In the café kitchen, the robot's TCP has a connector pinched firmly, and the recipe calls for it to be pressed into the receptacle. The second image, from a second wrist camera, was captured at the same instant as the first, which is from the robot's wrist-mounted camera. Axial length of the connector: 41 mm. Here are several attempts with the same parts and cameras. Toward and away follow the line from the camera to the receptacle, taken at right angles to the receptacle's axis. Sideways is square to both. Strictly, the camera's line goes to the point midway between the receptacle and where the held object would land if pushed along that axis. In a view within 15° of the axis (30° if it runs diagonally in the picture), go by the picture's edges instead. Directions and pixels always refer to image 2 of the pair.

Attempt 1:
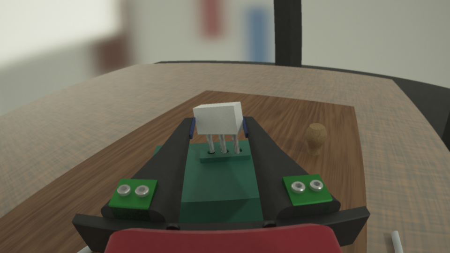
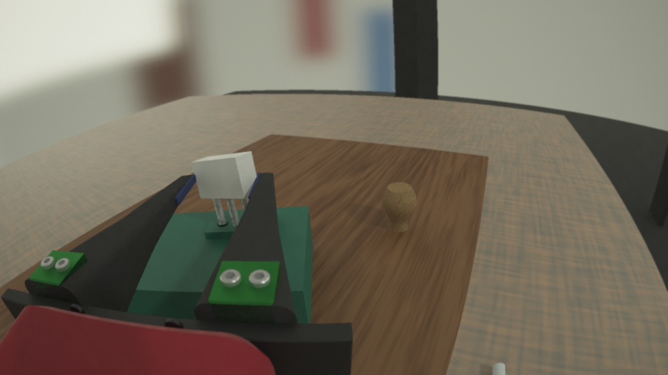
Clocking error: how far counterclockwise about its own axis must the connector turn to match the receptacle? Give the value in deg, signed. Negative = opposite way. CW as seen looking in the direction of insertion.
+27.8
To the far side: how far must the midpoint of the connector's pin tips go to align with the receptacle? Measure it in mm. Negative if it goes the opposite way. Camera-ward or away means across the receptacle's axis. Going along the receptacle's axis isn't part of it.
+7.1
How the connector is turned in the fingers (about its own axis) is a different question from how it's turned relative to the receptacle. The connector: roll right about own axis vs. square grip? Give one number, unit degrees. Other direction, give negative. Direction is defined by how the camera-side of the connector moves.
-28.8
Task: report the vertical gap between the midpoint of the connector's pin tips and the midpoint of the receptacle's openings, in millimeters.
3.3 mm

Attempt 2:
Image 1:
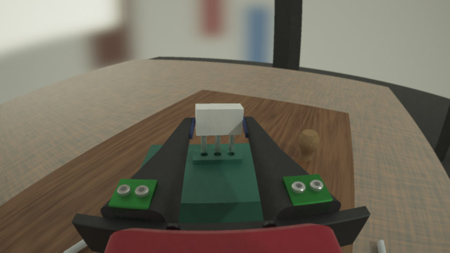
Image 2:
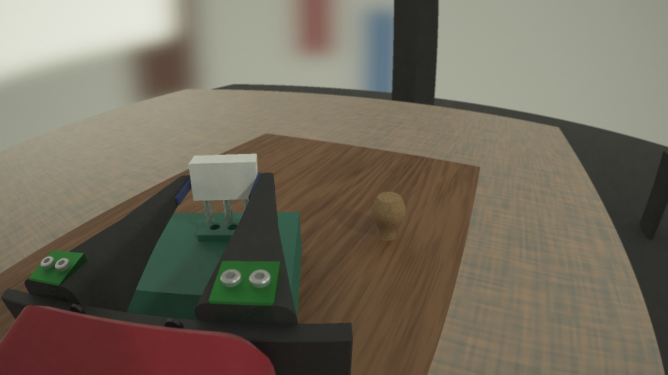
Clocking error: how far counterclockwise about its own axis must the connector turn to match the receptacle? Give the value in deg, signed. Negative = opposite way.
-7.3
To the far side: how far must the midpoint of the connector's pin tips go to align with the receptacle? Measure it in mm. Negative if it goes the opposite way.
+4.7
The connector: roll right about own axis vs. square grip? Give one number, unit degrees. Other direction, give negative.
+7.3
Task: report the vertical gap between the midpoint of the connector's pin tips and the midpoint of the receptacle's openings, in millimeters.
6.0 mm
